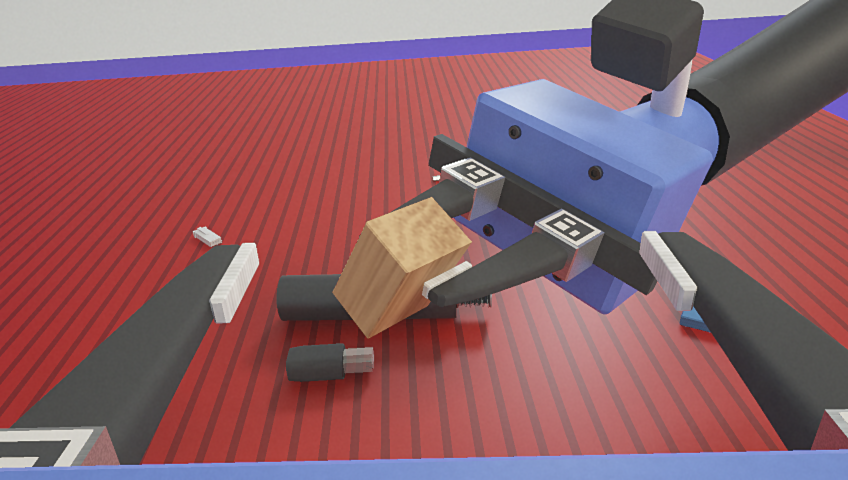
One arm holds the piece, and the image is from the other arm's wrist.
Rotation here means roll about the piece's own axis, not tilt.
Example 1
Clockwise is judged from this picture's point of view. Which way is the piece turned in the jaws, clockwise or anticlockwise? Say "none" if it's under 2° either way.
Clockwise
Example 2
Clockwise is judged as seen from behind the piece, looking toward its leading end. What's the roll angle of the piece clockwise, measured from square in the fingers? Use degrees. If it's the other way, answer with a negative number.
-18
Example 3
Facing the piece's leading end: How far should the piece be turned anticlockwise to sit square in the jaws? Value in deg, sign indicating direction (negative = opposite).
18
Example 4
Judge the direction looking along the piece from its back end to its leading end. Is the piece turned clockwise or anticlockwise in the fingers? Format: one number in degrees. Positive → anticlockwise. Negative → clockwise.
18
